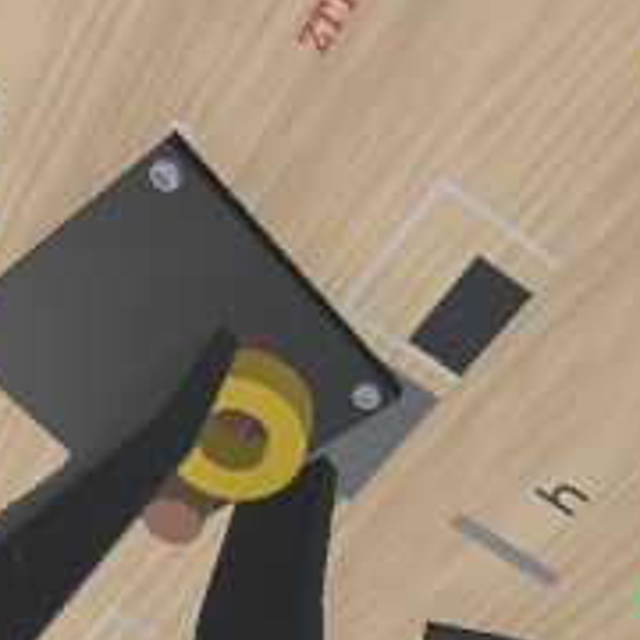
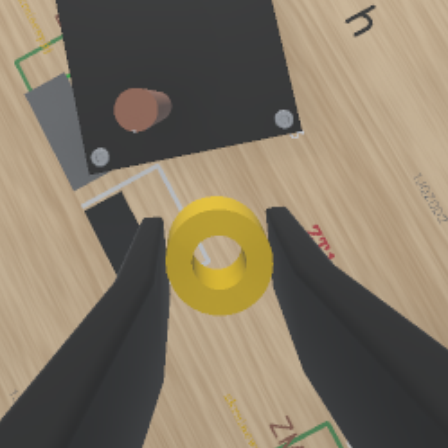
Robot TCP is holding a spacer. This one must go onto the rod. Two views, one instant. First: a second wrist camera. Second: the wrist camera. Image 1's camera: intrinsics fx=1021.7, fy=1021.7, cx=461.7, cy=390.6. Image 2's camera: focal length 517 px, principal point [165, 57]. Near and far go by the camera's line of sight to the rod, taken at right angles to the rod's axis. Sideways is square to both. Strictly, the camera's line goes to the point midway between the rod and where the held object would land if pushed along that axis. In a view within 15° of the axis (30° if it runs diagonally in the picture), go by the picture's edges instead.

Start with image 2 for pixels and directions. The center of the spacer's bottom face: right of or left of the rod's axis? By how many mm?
Right, 19 mm
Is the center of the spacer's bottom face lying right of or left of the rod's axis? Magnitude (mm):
Right, 19 mm
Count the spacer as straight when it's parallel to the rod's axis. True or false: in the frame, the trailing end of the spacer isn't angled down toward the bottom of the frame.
False
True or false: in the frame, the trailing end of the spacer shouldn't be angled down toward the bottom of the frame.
True
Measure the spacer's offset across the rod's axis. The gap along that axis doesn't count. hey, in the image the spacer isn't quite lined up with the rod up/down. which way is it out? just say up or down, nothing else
down
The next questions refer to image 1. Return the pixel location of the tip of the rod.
[172, 522]
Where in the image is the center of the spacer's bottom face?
[245, 408]
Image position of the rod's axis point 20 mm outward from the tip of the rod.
[133, 599]
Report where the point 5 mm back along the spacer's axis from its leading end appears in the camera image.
[239, 424]
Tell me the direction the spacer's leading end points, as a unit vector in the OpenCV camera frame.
[0.00, -0.48, 0.88]
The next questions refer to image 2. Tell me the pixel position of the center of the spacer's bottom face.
[216, 244]
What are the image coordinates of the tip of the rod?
[135, 109]
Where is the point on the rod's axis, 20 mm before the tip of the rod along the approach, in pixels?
[123, 111]
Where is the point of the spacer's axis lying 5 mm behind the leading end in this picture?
[217, 253]
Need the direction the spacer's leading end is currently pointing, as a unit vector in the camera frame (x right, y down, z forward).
[0.04, -0.02, 1.00]
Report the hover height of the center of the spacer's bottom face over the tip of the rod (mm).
6 mm
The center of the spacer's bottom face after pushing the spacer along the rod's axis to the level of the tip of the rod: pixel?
[215, 236]
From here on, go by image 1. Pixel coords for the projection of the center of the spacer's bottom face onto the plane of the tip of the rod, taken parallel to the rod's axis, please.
[255, 388]
